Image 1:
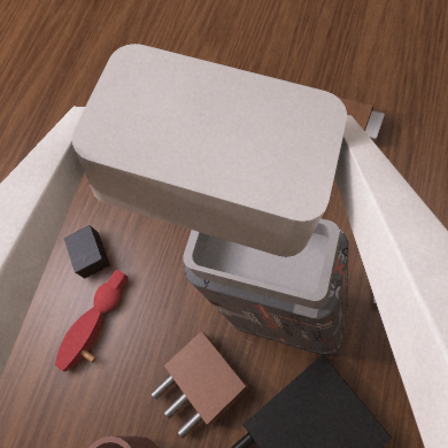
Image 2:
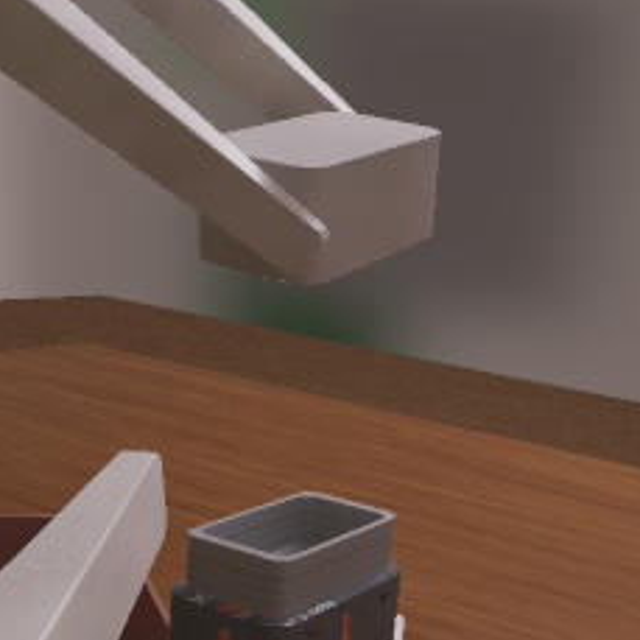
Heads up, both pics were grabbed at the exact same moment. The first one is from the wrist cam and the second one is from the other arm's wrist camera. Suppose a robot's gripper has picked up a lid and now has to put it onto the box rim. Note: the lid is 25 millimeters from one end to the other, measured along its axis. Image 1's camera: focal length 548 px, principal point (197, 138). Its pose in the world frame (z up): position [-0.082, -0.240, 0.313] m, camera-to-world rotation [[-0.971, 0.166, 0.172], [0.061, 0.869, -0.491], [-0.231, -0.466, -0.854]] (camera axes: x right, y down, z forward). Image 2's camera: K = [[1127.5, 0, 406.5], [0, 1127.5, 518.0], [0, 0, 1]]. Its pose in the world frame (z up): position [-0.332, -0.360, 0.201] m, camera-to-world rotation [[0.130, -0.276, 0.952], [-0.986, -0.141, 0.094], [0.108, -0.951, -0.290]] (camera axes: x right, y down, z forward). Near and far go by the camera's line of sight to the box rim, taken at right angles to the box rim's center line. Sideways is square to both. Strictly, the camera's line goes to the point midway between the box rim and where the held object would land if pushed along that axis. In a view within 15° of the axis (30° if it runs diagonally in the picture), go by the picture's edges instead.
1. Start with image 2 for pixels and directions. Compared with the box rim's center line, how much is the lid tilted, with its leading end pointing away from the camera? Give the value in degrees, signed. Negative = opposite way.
13
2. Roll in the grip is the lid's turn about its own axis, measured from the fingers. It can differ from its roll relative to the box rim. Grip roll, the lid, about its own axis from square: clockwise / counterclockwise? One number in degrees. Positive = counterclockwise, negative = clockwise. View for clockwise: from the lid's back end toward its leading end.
-15
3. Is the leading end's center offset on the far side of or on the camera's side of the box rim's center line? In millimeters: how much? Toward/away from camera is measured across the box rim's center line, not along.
4.4 mm to the far side
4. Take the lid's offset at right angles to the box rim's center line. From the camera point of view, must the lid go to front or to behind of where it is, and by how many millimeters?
To front, 4.4 mm
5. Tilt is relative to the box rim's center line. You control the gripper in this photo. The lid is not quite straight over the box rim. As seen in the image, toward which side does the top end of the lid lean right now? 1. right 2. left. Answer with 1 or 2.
2
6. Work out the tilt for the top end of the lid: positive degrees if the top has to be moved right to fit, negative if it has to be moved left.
+3°
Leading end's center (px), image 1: (209, 172)
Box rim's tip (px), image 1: (259, 244)
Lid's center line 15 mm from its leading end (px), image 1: (210, 145)
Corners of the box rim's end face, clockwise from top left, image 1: (203, 193), (341, 223), (324, 304), (179, 265)
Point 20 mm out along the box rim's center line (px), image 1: (251, 227)
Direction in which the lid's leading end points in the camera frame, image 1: [0.00, 0.49, 0.87]
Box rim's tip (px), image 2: (297, 523)
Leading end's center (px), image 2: (321, 244)
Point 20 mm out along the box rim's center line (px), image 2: (304, 446)
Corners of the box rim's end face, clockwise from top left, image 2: (180, 532), (308, 490), (401, 515), (284, 563)
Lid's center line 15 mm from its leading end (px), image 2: (323, 181)
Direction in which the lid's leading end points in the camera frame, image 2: [-0.07, 0.86, 0.50]
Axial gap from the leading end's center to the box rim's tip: 69.0 mm
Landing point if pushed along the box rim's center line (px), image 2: (298, 518)
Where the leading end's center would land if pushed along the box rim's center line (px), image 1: (248, 248)
